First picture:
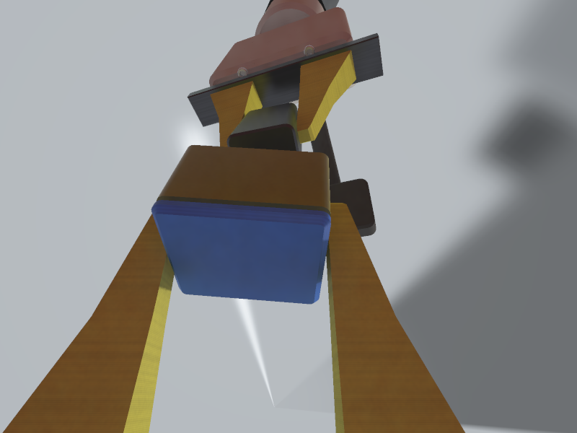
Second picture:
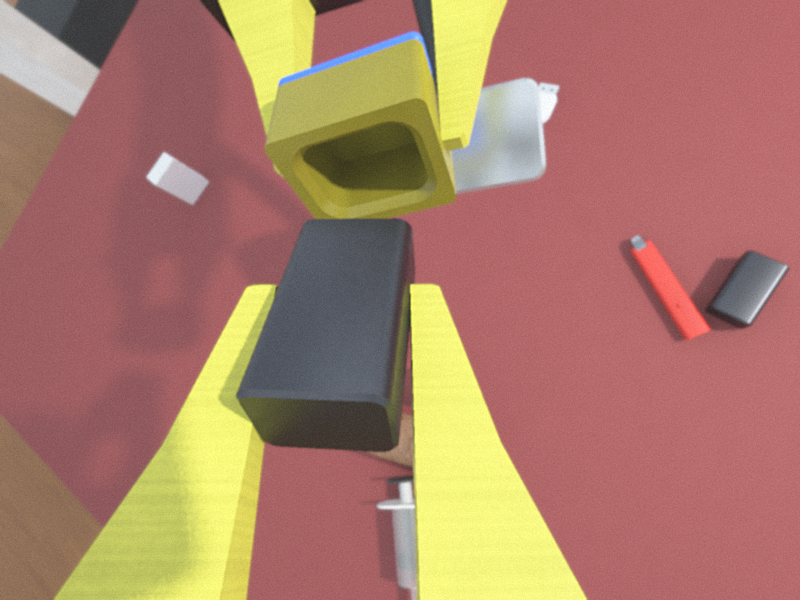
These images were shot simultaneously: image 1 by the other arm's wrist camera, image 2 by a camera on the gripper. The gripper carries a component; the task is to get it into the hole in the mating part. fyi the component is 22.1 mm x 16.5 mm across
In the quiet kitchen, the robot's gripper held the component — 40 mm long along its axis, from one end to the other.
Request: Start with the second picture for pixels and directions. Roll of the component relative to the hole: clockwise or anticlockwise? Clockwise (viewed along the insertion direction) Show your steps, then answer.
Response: Across its tip, its midline runs from (312, 249) to (410, 249)
Matched to the hole, that would run from (316, 258) to (408, 239)
So it's rolled about 14° clockwise
So: Clockwise
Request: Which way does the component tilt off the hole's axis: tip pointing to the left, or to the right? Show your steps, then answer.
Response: Tip at (361, 249)
30 mm back along its center line: (332, 371)
If it were straight, that would be at (355, 389)
The difference has a component of 22.1 px to the left
At about 6.08 px/mm, that's 22.1 / 6.08 = 3.6 mm
Its rear end leans asin(3.6 / 30) = 7° that way, so its tip points to the right
So: Right
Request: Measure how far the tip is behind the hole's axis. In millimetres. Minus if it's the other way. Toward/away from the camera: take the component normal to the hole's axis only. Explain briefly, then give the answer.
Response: The second picture: tip at (361, 249), hole at (366, 175)
The first picture: tip at (264, 154), hole at (259, 196)
Let g be the gap along the axis, d the offset away from the second picture's camera, and s the offset to the right in the second picture
s ≈ -0.6 mm
In the second picture it looks 14.6 mm out along the axis: 0.69 g + 0.72 d = 14.6
In the first picture it looks -1.3 mm across the axis (right is positive): -0.59 d + 0.8 s = -1.3
Solving: g = 19.7 mm, d = 1.4 mm
So: 1.4
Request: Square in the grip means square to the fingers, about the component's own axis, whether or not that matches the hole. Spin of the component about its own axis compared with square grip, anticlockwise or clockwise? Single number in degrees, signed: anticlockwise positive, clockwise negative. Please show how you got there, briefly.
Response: Across its tip, its midline runs from (312, 249) to (410, 249)
Square in the fingers, that would run from (311, 246) to (410, 252)
So it's rolled about 5° anticlockwise
So: 5
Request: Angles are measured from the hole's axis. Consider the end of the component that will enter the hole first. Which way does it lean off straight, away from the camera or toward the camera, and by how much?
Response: Away from the camera, 12°
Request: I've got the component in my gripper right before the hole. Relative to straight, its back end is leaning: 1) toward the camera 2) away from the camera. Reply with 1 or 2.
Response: 1
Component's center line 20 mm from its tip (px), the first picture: (270, 138)
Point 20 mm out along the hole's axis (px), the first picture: (268, 157)
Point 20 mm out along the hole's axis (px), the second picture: (363, 246)
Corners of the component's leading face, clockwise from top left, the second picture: (304, 220), (408, 218), (412, 276), (320, 275)
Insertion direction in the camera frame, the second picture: [-0.01, -0.86, 0.51]
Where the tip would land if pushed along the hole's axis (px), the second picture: (363, 180)
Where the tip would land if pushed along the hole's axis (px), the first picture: (255, 193)
